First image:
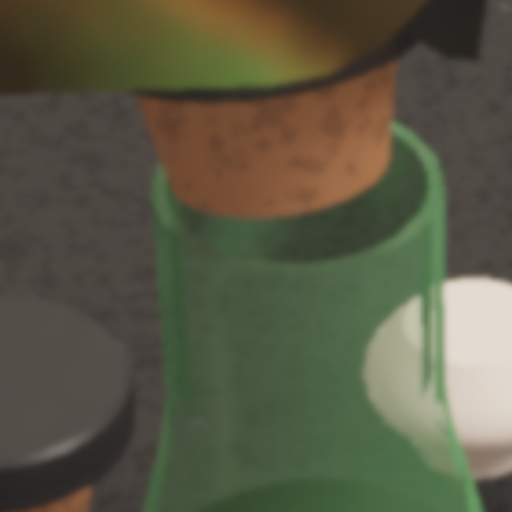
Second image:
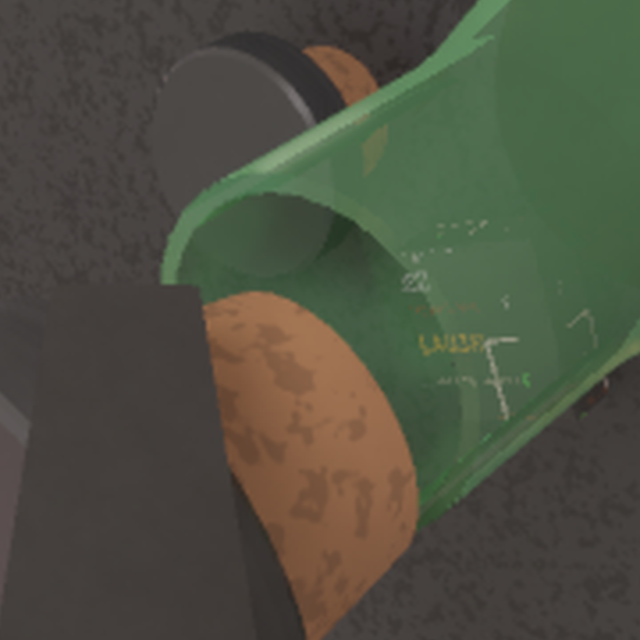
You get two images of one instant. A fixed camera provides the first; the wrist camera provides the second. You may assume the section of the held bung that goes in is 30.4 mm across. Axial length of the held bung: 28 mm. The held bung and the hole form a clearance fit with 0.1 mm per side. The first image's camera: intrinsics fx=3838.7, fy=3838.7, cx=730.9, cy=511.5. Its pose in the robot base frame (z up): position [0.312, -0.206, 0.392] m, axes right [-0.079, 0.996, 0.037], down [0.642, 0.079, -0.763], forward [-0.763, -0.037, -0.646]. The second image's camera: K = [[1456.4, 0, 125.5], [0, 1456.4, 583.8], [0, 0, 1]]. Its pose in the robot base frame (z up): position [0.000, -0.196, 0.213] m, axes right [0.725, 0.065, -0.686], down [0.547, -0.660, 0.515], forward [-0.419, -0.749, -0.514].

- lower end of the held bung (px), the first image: (279,167)
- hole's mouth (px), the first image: (297,184)
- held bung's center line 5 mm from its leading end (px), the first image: (273,128)
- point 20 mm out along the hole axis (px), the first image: (291,40)
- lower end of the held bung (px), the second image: (307,433)
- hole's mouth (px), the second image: (308,365)
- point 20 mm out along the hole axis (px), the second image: (148,477)
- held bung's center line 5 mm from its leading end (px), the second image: (261,462)
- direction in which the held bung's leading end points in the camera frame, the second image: [0.79, -0.50, 0.35]
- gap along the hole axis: 6 mm
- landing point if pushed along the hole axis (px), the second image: (348,402)
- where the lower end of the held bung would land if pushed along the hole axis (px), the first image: (281,207)
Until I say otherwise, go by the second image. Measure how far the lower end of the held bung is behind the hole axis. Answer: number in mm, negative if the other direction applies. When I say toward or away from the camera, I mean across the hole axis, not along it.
-1
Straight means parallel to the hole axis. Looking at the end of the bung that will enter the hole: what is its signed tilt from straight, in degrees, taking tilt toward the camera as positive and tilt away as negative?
10°
